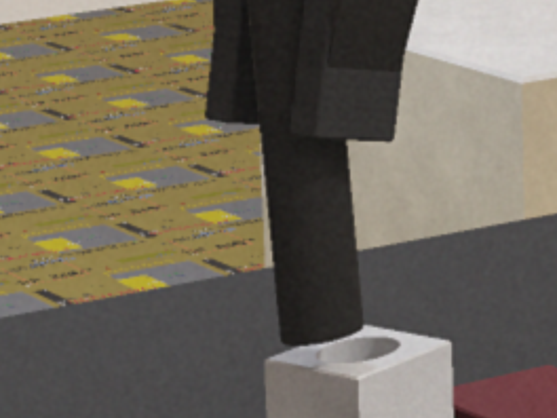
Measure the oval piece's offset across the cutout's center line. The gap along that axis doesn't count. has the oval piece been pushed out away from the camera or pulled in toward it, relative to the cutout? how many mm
pulled in toward the camera, 6.7 mm
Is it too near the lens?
Yes
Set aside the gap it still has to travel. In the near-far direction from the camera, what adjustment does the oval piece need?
Move it farther from the camera.
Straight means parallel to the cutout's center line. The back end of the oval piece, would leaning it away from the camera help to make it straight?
No
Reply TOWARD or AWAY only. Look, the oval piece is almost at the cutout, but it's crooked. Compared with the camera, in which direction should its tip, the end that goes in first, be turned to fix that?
AWAY
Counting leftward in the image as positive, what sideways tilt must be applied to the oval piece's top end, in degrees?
-3°
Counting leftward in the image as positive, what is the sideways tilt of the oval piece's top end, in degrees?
3°
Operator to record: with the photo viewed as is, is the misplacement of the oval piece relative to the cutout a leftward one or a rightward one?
Leftward
